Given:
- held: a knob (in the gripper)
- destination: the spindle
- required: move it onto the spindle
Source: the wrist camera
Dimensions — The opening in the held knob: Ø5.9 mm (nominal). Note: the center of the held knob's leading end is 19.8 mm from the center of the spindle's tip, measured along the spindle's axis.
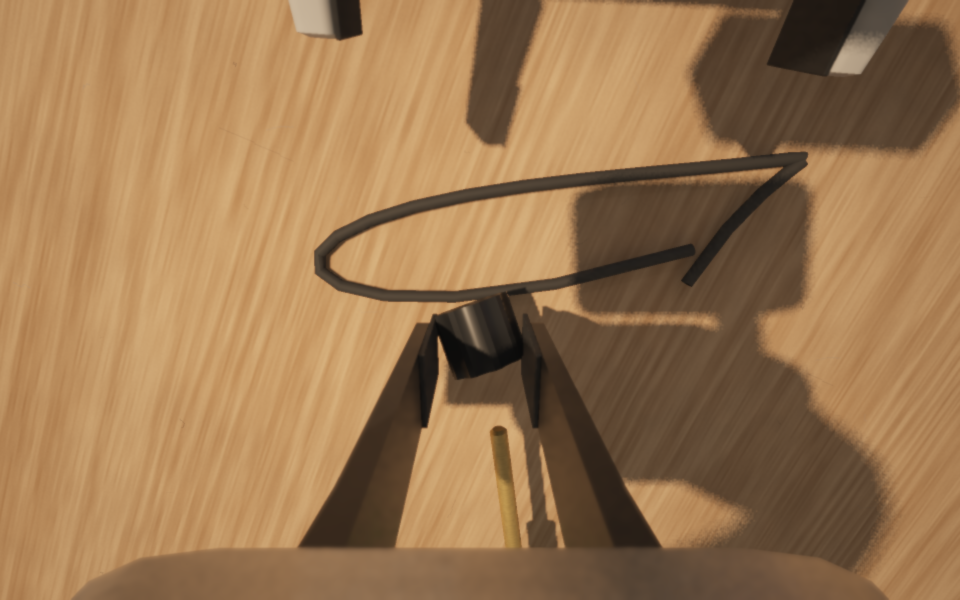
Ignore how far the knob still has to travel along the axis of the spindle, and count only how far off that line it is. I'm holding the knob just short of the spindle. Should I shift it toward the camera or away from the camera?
I should shift it toward the camera.

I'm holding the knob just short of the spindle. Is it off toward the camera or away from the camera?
It's off away from the camera.

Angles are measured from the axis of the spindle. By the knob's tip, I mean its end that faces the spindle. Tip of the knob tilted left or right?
Right

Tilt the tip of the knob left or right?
Left

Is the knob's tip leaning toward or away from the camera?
It's leaning toward the camera.

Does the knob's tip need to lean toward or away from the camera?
It needs to lean away from the camera.

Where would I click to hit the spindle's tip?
(498, 428)

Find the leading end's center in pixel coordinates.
(489, 364)

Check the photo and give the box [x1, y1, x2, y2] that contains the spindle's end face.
[492, 425, 503, 431]

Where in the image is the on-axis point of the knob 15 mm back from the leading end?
(474, 319)

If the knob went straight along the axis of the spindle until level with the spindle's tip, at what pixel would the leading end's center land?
(497, 421)
